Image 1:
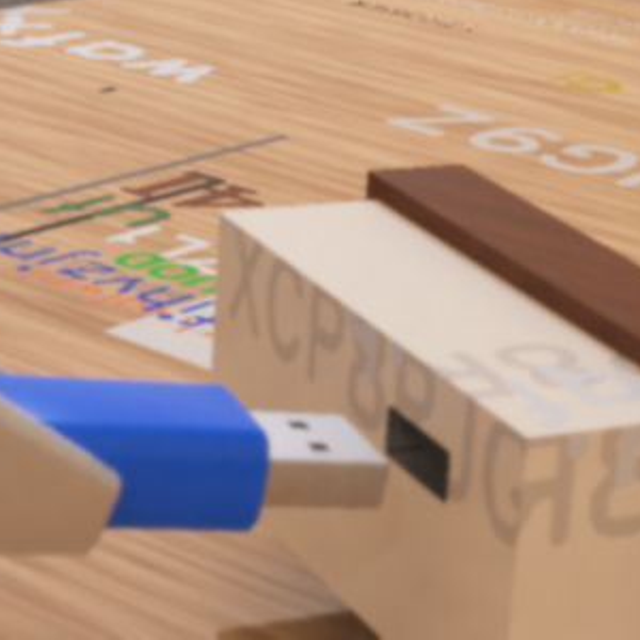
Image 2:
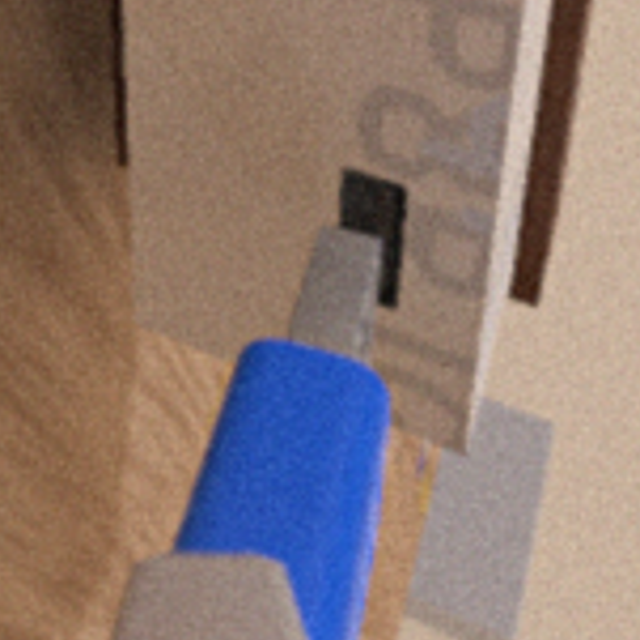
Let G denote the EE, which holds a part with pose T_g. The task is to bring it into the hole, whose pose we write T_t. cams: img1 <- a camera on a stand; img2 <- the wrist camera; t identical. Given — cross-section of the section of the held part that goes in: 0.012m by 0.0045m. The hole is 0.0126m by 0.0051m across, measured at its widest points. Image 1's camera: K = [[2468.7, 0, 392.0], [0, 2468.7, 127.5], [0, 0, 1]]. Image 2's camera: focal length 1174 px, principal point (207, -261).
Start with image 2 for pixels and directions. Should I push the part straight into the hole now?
Not yet. Tilt the part's tail end 6° left and 6° away from the camera, pivoting on its tip. Then push it straight in.
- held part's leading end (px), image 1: (361, 461)
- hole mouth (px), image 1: (416, 453)
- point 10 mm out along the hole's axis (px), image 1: (318, 465)
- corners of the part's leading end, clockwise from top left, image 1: (342, 414), (390, 463), (381, 510), (334, 459)
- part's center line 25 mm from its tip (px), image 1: (99, 452)
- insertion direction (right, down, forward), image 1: [0.89, -0.05, 0.45]
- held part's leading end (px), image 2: (345, 297)
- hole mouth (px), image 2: (369, 240)
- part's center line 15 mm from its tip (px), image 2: (298, 481)
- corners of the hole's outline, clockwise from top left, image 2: (341, 165), (409, 186), (397, 312), (333, 289)
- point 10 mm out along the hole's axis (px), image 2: (327, 346)
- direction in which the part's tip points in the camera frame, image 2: [0.29, -0.31, 0.91]
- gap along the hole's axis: 5.7 mm
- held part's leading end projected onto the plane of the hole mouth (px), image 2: (368, 240)
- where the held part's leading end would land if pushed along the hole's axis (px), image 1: (416, 454)
